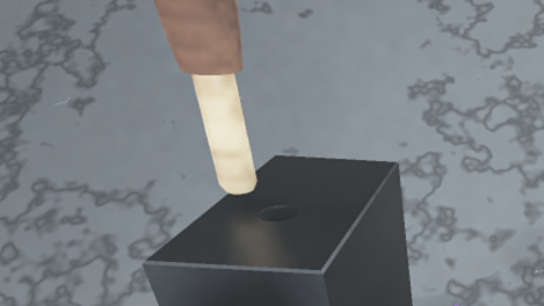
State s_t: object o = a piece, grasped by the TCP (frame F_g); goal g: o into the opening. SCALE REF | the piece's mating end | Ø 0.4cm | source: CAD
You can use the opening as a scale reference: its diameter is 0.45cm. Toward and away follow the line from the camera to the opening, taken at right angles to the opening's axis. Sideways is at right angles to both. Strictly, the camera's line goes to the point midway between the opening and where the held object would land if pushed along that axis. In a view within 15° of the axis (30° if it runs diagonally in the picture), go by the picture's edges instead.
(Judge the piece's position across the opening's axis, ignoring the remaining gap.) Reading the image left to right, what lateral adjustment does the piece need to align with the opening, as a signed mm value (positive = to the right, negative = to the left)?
+3.4 mm
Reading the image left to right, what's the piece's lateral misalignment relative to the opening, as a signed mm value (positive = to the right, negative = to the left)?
-3.4 mm
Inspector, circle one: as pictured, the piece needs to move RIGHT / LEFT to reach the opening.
Right
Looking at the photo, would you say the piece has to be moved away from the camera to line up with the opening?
No
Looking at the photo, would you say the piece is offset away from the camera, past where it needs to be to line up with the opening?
Yes
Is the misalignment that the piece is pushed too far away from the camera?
Yes
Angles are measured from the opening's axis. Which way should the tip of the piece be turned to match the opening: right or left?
Right
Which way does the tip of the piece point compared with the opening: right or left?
Left
